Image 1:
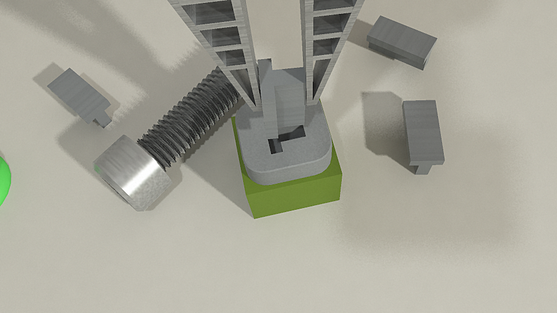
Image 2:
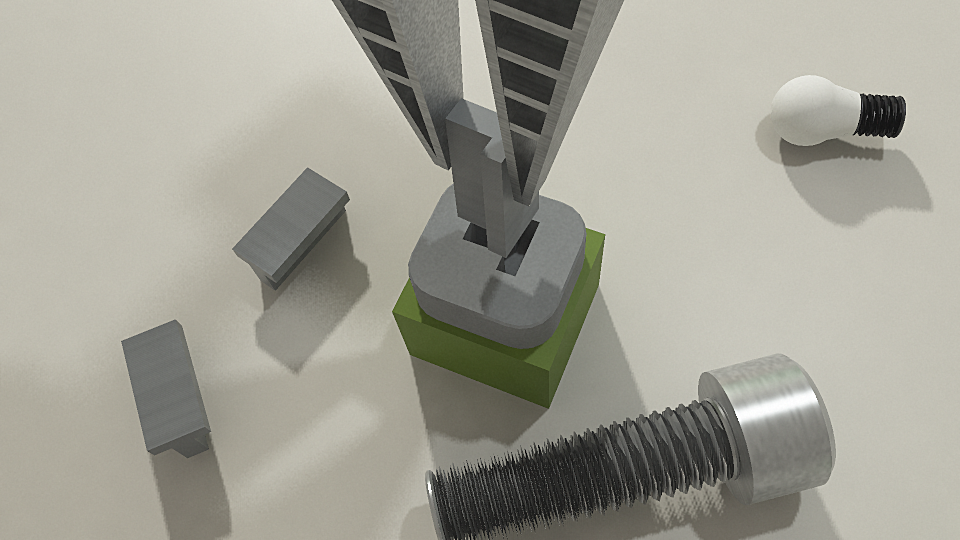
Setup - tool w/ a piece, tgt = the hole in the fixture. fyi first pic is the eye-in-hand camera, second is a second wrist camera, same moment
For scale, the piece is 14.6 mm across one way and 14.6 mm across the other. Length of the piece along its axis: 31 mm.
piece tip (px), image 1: [284, 119]
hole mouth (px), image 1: [285, 133]
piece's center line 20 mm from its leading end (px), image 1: [283, 94]
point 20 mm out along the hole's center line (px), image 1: [282, 106]
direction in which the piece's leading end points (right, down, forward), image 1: [0.03, 0.36, 0.93]
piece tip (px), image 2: [493, 219]
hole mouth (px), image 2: [497, 238]
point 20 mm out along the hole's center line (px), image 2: [492, 192]
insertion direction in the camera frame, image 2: [0.07, 0.45, 0.89]
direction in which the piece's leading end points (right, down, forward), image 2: [0.05, 0.53, 0.85]
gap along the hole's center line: 9.7 mm
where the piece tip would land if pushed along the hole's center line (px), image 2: [495, 241]
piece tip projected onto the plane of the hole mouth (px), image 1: [285, 132]
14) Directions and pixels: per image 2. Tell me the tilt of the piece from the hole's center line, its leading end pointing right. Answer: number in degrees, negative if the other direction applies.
-2
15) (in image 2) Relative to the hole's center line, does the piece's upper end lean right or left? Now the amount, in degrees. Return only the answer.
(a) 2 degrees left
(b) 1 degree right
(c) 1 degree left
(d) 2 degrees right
d
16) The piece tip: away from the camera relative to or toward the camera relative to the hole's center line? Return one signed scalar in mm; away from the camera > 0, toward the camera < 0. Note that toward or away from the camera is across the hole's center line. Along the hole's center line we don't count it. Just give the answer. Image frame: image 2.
-0.6
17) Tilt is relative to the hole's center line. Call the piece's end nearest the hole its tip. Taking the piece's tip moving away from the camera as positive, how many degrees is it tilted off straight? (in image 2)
-6°
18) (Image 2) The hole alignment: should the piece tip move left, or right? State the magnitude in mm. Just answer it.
right, 0.4 mm
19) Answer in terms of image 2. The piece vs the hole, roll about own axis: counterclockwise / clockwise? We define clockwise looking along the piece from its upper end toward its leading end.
clockwise
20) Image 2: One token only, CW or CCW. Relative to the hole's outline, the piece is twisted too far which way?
CW
